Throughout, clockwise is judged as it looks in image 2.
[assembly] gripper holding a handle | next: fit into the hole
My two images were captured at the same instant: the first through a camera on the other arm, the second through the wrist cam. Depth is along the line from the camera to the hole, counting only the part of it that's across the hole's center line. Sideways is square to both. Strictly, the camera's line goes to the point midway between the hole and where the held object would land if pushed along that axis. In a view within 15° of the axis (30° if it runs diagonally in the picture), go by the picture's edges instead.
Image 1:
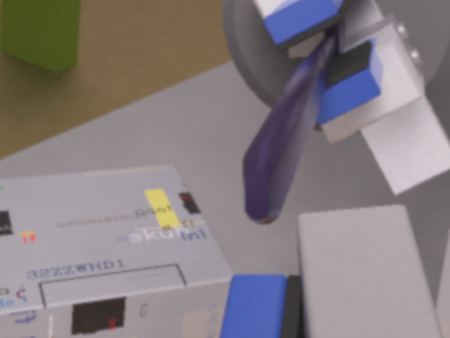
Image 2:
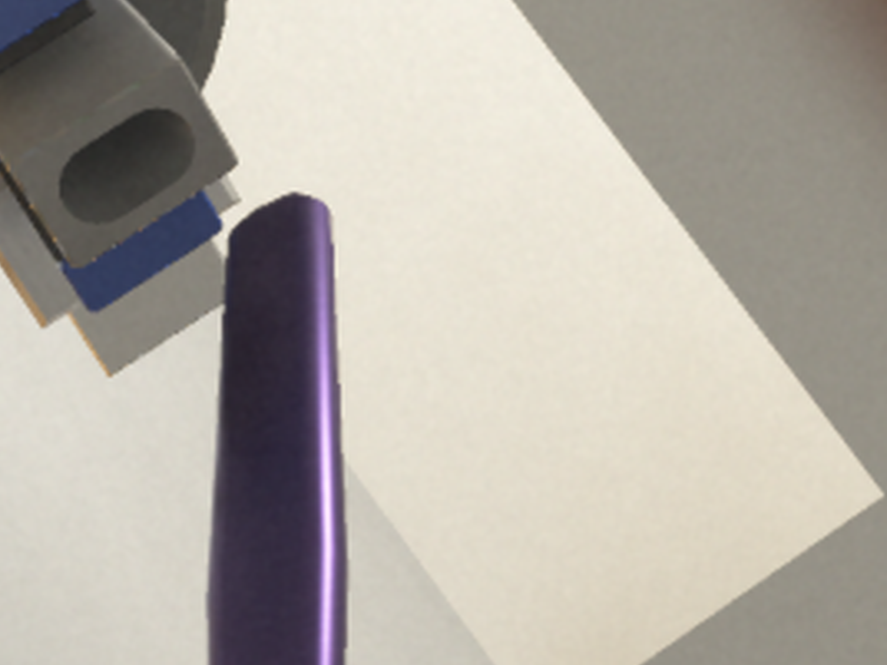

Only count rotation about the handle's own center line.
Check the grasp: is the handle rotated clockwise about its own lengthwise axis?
no
